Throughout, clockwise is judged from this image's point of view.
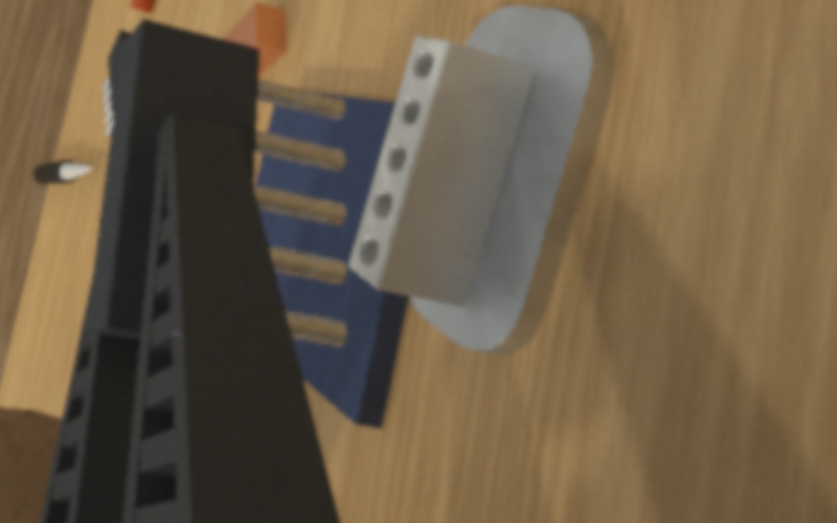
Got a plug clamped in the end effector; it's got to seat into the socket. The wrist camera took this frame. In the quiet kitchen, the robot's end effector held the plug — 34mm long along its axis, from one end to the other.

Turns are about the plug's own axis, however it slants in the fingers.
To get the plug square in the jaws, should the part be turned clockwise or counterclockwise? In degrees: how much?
12 degrees counterclockwise
